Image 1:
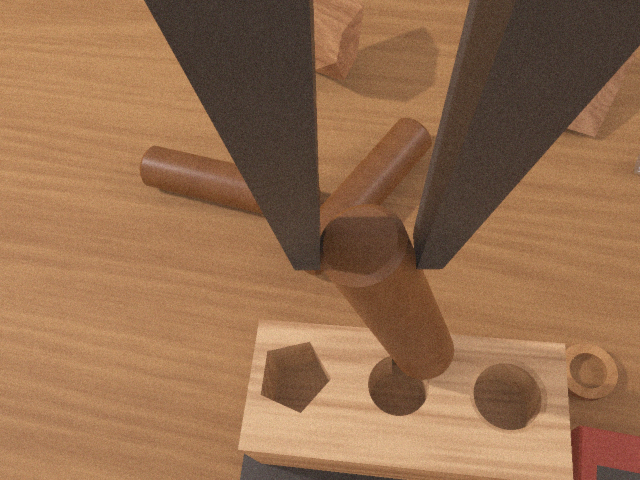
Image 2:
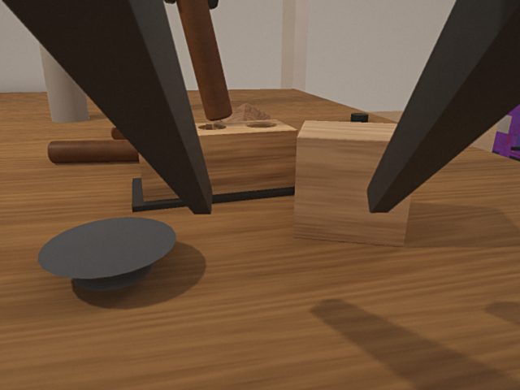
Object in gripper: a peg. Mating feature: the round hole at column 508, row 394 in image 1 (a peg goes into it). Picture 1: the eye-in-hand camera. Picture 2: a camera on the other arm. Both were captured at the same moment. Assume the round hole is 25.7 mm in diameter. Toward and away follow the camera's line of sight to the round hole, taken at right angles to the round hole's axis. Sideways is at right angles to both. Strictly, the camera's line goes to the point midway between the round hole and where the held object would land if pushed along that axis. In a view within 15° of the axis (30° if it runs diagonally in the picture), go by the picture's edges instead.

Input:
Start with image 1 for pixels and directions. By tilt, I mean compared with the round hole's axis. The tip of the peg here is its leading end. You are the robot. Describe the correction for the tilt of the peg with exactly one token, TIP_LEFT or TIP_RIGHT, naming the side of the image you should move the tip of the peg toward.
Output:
TIP_LEFT
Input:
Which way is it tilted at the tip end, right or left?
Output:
right
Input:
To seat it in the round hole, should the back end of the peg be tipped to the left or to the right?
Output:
right
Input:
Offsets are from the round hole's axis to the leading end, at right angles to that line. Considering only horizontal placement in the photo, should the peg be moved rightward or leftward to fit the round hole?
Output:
It should be moved rightward.
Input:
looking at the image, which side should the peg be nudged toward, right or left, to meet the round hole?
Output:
right
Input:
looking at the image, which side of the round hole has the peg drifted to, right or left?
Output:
left
